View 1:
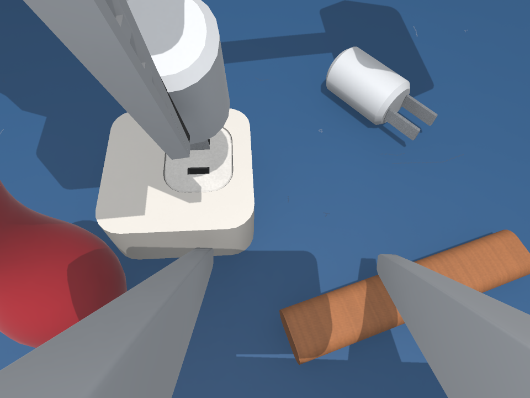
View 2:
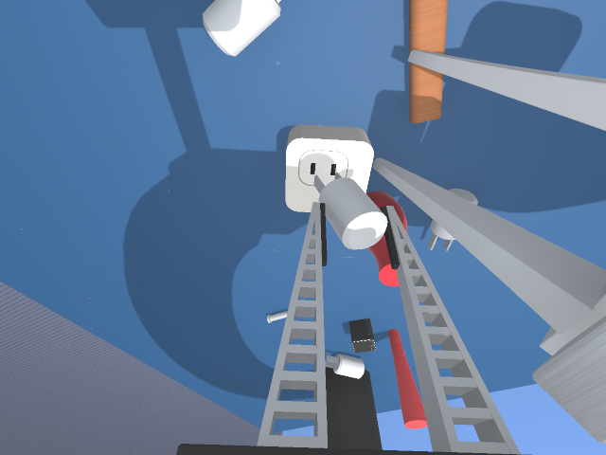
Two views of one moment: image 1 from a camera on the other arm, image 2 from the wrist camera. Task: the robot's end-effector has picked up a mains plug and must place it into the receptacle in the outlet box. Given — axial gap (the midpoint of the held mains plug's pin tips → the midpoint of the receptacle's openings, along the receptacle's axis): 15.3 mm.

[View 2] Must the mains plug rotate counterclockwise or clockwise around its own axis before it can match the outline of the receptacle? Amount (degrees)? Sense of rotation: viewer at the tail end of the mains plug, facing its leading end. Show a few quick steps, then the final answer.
Across its leading end, its midline runs from (314, 179) to (336, 176)
Matched to the receptacle, that would run from (314, 179) to (336, 176)
So it's rolled about 0°
Answer: 0°

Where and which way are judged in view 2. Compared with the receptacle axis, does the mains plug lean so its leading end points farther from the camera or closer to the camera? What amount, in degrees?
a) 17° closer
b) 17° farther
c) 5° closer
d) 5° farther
c

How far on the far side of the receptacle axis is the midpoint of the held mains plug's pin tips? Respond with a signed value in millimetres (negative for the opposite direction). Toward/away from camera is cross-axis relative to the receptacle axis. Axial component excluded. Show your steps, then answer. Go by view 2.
View 2: leading end at (325, 178), receptacle at (323, 169)
View 1: leading end at (199, 129), receptacle at (198, 156)
Let g be the gap along the axis, d the offset away from view 2's camera, and s the offset to the right in view 2
s ≈ 1.0 mm
In view 2 it looks 5.3 mm out along the axis: 0.46 g + 0.89 d - 0.01 s = 5.3
In view 1 it looks 8.5 mm out along the axis: 0.61 g - 0.8 s = 8.5
Solving: g = 15.2 mm, d = -1.9 mm
Answer: -1.9

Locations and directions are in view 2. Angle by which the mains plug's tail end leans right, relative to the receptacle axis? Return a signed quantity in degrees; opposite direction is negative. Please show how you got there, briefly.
Leading end at (325, 178)
50 mm back along its center line: (367, 234)
If it were straight, that would be at (331, 234)
The difference has a component of 36.6 px right
At about 2.26 px/mm, that's 36.6 / 2.26 = 16.2 mm
Its tail end leans asin(16.2 / 50) = 19° that way, so its leading end points left
Answer: 19
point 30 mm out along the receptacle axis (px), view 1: (186, 94)
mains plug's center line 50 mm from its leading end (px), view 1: (160, 32)
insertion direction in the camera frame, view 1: [-0.04, 0.50, 0.87]
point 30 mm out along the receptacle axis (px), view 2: (325, 195)
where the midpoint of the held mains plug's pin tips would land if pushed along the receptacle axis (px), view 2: (324, 166)
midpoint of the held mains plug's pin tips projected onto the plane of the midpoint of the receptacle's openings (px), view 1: (204, 157)
